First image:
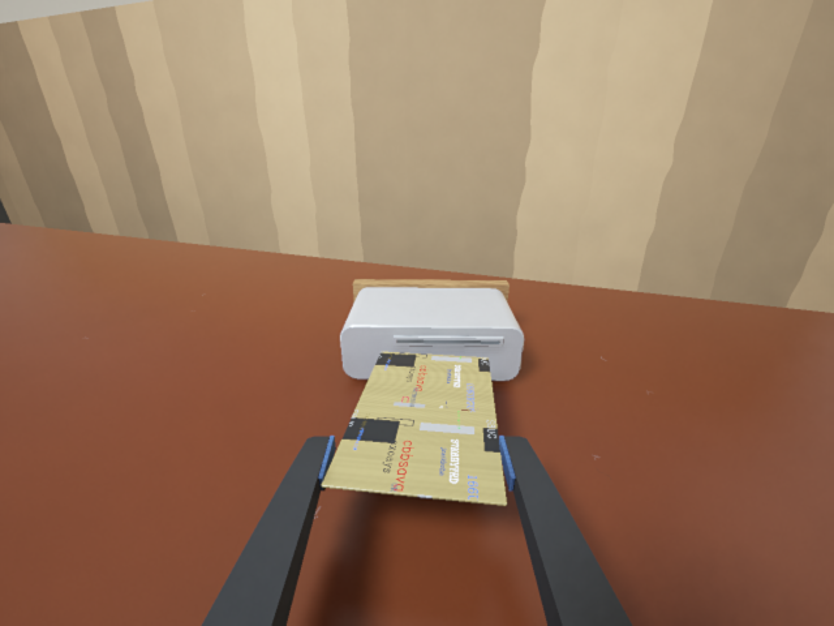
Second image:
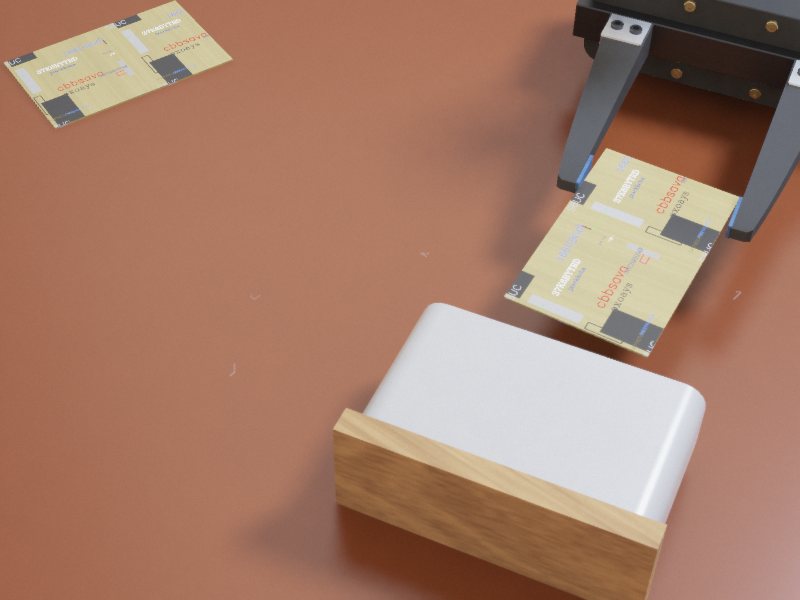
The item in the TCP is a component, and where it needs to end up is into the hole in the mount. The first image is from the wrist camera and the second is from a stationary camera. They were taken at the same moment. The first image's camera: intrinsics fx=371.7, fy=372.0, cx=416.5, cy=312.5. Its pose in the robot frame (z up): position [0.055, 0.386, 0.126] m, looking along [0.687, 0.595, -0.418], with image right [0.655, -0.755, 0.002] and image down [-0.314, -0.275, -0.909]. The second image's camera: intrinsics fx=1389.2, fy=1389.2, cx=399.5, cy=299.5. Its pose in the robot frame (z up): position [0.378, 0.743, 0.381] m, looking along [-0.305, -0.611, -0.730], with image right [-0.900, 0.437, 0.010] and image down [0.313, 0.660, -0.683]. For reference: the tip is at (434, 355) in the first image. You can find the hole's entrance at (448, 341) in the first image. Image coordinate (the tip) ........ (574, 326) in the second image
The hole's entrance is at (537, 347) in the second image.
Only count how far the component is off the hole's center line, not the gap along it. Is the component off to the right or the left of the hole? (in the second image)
It's off to the right.
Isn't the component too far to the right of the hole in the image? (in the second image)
Yes
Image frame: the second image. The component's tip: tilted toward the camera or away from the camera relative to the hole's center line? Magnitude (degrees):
Away, 4°
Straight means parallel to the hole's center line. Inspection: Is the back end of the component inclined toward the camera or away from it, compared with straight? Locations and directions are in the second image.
The back end is inclined 4° toward the camera.
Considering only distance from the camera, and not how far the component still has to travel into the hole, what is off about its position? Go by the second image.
It is too close to the camera
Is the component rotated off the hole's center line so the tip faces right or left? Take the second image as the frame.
Left
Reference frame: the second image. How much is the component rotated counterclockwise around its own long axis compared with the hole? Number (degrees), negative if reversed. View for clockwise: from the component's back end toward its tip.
0
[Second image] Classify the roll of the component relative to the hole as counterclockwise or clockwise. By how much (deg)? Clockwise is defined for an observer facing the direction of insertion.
0°
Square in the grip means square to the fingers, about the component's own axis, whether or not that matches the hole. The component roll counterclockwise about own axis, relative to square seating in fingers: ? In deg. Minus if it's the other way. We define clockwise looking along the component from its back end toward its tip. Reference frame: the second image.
0
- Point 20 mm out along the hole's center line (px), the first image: (450, 362)
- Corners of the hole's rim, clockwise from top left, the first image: (397, 339), (499, 340), (499, 344), (397, 343)
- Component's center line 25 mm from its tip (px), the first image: (429, 381)
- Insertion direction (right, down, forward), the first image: [0.02, -0.42, 0.91]
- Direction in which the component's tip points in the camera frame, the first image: [0.12, -0.37, 0.92]
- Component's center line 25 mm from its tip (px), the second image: (604, 279)
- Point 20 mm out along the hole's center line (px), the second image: (558, 308)
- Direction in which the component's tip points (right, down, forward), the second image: [-0.50, 0.66, -0.56]
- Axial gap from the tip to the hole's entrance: 13.9 mm
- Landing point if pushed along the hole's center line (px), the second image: (560, 354)
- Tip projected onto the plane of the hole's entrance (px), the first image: (433, 341)
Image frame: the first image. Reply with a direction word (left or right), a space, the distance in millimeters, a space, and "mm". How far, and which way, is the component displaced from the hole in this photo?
left 7.9 mm
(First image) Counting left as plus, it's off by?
7.9 mm
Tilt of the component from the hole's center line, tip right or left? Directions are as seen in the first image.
Right
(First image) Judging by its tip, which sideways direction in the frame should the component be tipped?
Left
